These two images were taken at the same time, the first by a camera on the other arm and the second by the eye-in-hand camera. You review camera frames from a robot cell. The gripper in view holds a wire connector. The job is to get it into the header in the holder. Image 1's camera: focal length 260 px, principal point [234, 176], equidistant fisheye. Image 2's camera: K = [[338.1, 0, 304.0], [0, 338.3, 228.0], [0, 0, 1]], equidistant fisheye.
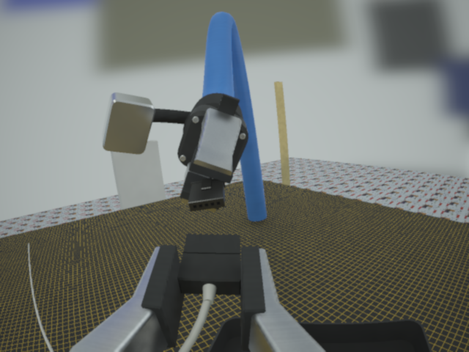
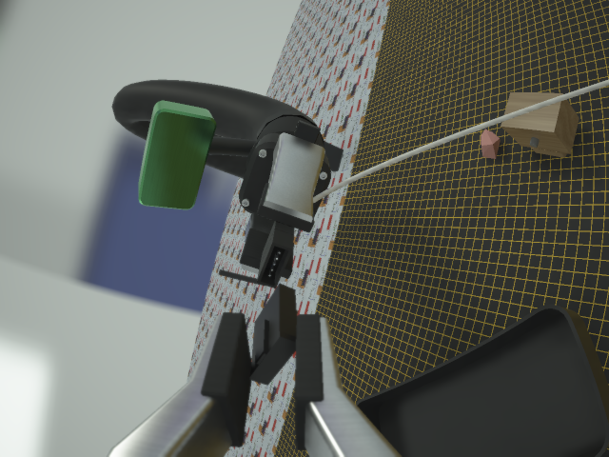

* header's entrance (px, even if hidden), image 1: [213, 242]
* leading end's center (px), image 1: [206, 204]
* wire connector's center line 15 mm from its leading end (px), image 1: [207, 191]
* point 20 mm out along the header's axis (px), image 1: [216, 214]
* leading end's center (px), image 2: [274, 305]
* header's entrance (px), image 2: [274, 266]
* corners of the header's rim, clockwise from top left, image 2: [274, 245], [289, 250], [273, 285], [260, 281]
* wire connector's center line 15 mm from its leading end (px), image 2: [273, 338]
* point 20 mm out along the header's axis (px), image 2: [269, 299]
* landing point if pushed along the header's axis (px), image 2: [279, 256]
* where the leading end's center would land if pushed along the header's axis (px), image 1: [200, 243]

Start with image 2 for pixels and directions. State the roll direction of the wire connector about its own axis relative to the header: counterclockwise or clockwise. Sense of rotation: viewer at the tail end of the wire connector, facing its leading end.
clockwise

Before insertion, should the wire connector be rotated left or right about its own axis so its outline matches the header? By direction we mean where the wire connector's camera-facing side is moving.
left

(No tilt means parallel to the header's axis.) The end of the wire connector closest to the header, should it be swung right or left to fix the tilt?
It should be swung right.

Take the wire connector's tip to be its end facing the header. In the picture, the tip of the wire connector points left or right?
left

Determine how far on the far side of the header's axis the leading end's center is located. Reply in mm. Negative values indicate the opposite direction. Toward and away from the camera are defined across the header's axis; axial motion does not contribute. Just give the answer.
-5.4

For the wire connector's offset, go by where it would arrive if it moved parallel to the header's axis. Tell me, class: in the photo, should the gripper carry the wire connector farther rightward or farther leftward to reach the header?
It should carry it farther leftward.

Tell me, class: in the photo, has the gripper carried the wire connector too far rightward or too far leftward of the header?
It has carried it too far rightward.

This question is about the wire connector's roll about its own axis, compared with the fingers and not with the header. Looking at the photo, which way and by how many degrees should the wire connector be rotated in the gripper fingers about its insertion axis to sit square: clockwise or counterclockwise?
counterclockwise, 29°

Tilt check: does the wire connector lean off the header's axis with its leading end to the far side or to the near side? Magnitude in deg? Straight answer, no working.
3 degrees to the far side

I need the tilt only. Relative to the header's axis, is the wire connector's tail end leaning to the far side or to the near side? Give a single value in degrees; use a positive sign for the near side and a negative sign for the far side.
3

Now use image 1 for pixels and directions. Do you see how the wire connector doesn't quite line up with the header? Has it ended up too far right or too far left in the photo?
It's ended up too far left.

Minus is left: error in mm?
-5.5 mm

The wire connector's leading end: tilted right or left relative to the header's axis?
right

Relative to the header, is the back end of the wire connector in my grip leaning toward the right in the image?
No
